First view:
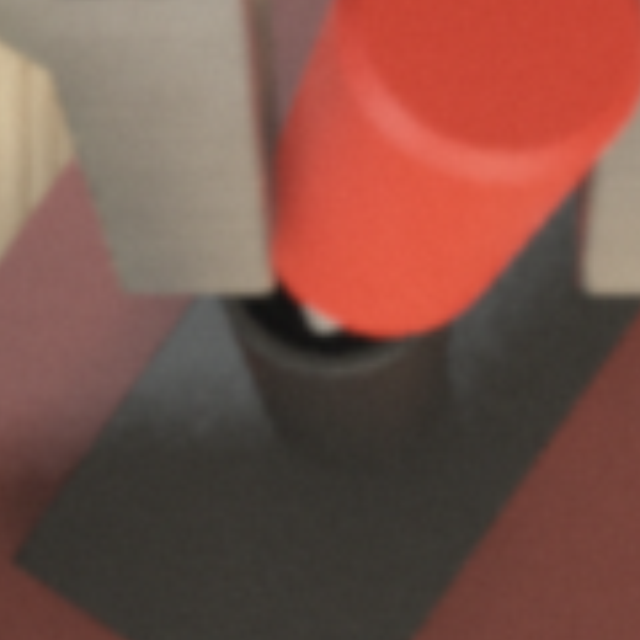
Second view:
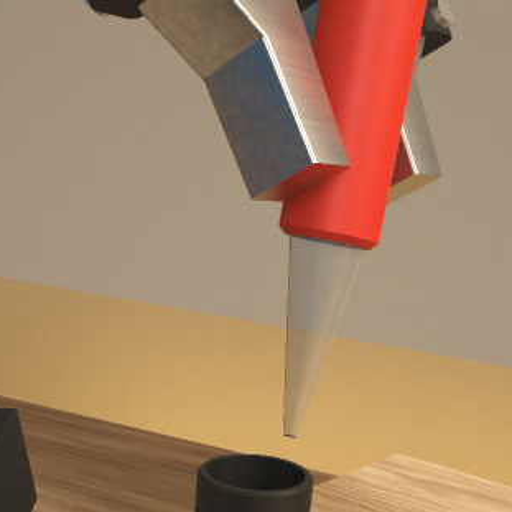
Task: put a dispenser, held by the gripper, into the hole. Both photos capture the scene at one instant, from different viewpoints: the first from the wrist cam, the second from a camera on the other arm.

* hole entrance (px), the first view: [331, 255]
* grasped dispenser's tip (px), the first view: [323, 315]
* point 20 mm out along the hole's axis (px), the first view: [319, 185]
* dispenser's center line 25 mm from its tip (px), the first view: [375, 227]
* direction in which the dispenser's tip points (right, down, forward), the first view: [-0.16, -0.01, 0.99]
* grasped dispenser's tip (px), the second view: [290, 436]
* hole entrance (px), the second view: [256, 472]
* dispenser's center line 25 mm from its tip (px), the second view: [323, 261]
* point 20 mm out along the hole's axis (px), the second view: [267, 339]
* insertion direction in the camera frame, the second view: [-0.10, 0.96, 0.25]
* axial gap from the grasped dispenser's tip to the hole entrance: 0.007 m
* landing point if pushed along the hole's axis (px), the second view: [285, 483]
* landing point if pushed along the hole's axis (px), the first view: [328, 335]

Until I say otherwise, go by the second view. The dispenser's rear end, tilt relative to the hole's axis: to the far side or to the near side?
far side

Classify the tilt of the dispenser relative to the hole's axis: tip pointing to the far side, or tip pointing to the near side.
near side

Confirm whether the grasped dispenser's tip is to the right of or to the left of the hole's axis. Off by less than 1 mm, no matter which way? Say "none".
right

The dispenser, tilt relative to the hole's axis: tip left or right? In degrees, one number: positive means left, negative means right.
5.3

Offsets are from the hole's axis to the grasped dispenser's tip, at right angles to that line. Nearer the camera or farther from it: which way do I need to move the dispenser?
Farther from it.

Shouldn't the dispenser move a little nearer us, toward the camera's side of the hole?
No

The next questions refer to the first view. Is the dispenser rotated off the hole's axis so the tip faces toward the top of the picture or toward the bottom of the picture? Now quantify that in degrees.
0.4° down
